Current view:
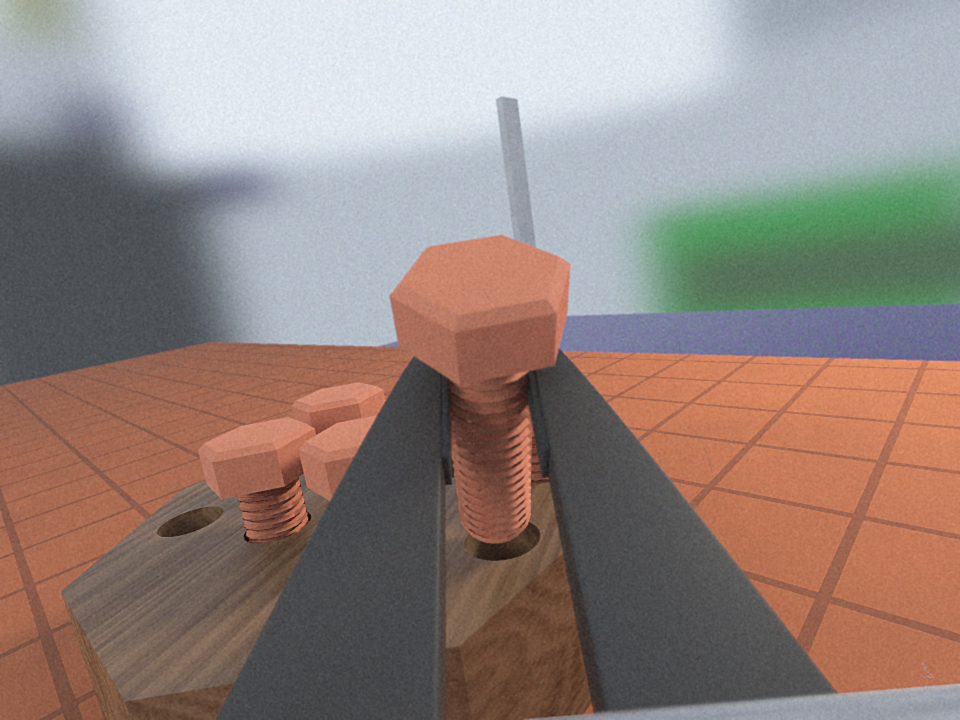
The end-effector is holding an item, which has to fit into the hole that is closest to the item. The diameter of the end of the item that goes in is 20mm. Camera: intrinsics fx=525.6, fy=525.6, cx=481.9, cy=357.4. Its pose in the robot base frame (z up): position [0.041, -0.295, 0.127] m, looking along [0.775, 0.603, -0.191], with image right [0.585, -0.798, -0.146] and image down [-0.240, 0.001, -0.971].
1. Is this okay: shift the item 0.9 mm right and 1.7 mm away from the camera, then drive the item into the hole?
Not yet. That move goes the wrong way. Swing the item's top 4° left and 27° away from the camera, pivoting on its leading end. Shift the item 0.9 mm right and 1.7 mm toward the camera. Then slide it straight in.
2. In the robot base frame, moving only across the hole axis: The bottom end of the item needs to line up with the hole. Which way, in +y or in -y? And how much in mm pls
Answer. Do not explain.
-y, 1.8 mm
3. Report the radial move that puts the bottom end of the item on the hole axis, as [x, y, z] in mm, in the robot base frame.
[-0.7, -1.8, 0.0]
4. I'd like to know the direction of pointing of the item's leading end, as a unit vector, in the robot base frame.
[0.31, 0.33, -0.89]
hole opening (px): (502, 538)
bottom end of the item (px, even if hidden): (495, 513)
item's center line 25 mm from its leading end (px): (491, 453)
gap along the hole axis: 6.7 mm
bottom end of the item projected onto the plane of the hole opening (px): (498, 535)
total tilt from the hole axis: 27°
